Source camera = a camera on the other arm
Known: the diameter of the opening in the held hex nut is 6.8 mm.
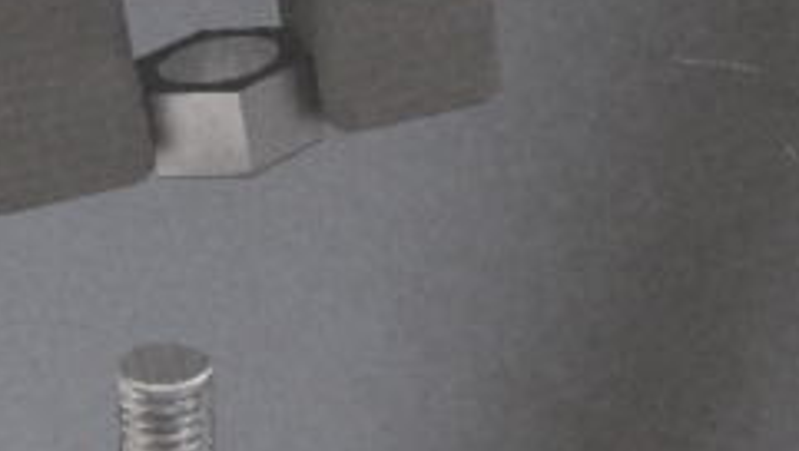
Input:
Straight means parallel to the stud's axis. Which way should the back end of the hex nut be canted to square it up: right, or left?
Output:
It should be canted right.
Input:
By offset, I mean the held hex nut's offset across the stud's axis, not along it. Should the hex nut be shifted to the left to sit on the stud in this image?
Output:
Yes
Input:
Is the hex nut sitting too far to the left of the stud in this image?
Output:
No
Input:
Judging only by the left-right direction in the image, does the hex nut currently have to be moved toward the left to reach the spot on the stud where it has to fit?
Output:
Yes
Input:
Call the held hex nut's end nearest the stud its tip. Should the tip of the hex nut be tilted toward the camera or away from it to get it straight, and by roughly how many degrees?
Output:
Toward the camera, 4°
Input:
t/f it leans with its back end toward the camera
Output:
true
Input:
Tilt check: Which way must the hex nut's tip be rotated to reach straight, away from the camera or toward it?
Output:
The tip must be rotated 4° toward the camera.
